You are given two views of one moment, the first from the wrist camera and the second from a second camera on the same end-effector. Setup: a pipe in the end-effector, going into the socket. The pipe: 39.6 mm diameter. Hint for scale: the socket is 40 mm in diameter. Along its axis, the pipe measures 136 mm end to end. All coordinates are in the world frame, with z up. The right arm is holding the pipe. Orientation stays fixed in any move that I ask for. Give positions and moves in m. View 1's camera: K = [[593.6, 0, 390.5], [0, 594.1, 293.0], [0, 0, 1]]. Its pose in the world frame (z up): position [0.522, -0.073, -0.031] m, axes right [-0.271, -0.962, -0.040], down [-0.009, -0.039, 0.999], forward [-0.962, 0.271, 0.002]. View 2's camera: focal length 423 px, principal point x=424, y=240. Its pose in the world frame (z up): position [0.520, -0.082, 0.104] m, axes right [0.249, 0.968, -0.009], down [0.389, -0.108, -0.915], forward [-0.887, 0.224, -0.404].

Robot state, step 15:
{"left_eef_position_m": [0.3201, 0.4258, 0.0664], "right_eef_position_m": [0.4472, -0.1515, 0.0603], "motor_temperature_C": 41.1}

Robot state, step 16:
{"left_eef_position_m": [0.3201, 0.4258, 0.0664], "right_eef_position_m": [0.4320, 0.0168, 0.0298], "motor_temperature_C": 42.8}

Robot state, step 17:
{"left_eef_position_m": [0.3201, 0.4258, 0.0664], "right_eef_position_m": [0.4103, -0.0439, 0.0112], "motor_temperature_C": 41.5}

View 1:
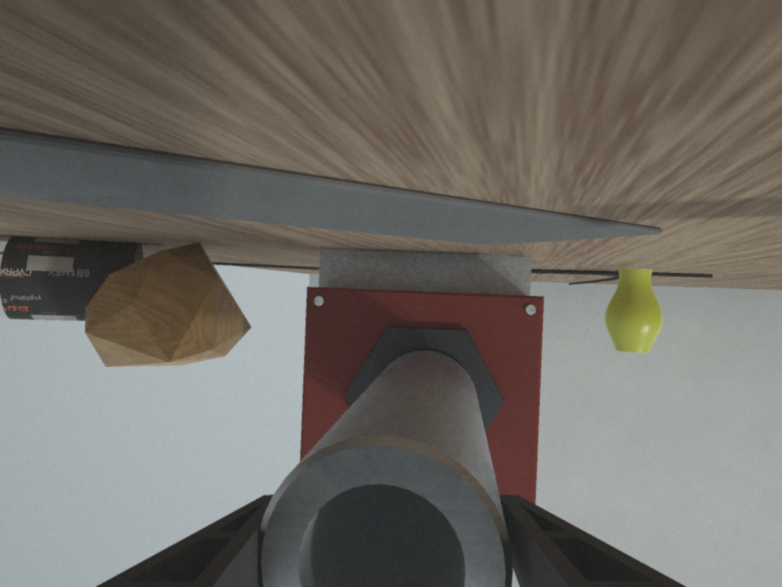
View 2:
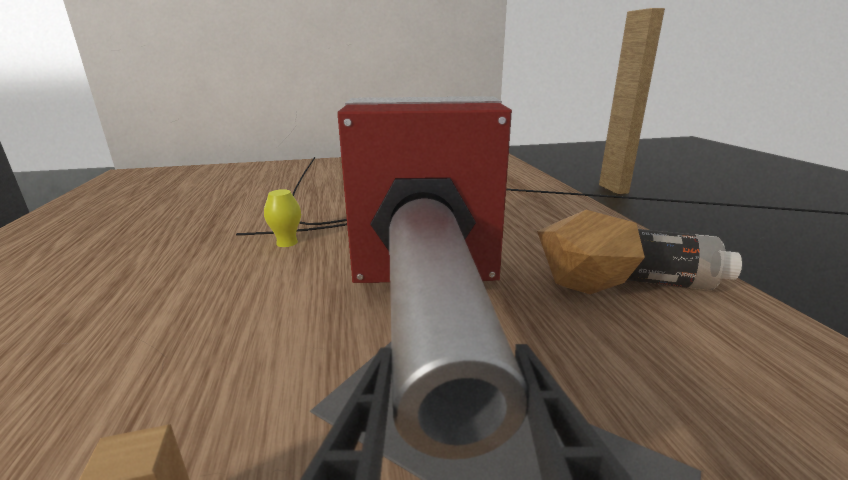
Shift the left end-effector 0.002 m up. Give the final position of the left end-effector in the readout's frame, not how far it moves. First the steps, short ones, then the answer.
Now at [0.3201, 0.4258, 0.0664]
Move by [0.0000, 0.0000, 0.0020]
x: 0.3201 + 0.0000 = 0.3201
y: 0.4258 + 0.0000 = 0.4258
z: 0.0664 + 0.0020 = 0.0684
=> [0.3201, 0.4258, 0.0684]
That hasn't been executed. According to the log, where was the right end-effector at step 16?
[0.4320, 0.0168, 0.0298]
